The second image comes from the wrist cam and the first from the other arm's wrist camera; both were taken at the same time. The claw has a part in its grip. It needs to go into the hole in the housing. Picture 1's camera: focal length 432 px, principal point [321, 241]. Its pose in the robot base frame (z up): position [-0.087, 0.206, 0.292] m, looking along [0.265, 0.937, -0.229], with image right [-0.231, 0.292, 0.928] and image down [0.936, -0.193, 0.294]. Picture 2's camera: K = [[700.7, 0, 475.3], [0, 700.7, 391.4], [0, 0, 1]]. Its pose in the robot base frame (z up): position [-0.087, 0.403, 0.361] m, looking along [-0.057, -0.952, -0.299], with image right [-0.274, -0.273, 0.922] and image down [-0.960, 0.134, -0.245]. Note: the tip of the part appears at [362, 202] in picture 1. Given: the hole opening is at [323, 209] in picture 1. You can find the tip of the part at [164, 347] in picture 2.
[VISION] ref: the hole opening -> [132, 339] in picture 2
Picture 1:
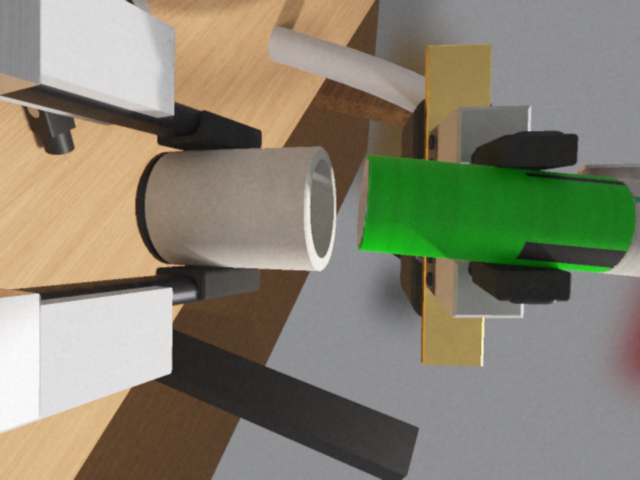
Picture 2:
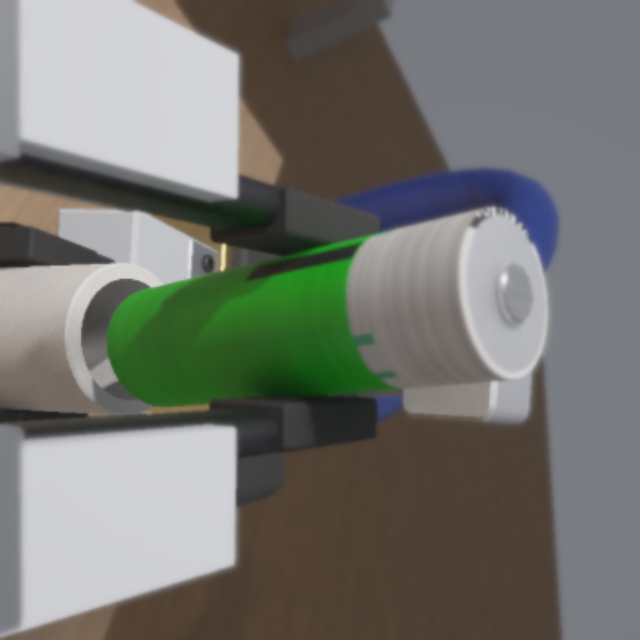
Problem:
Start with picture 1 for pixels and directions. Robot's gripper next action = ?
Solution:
Tilt the part's rear end 5.2° toward the top of the picture and 14.1° to the near side, pivoting on its tip. Shift the part 1.5 mm toward the bottom of the picture and 1.5 mm to the near side. Then slide it straight in.
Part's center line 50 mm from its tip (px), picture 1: [587, 224]
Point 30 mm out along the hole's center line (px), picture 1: [465, 210]
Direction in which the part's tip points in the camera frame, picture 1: [-1.00, -0.09, 0.00]
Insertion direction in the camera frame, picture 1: [-0.97, -0.02, 0.25]
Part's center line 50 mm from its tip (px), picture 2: [383, 313]
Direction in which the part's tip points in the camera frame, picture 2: [-0.84, 0.06, 0.54]
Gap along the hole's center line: 8.5 mm
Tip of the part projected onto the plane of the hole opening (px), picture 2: [125, 347]
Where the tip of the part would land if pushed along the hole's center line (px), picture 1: [324, 202]

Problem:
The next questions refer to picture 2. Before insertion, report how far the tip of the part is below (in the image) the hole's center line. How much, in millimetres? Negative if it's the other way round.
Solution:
1.4
